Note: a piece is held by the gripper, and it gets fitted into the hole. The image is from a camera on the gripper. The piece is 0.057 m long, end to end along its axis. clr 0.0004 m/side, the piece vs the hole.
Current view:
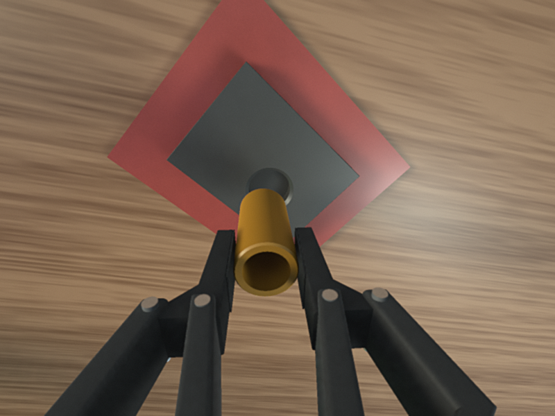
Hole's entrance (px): (269, 190)
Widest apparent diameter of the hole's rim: 42 px
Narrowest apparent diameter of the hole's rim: 38 px
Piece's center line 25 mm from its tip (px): (264, 231)
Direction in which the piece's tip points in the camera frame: [-0.07, -0.42, 0.90]
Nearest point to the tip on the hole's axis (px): (272, 208)
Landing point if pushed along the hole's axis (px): (261, 192)
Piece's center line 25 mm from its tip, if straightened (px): (264, 232)
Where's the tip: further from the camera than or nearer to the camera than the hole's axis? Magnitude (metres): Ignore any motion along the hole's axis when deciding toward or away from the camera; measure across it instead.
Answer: 0.0007 m further
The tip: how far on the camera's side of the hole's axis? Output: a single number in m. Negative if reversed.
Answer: -0.0007
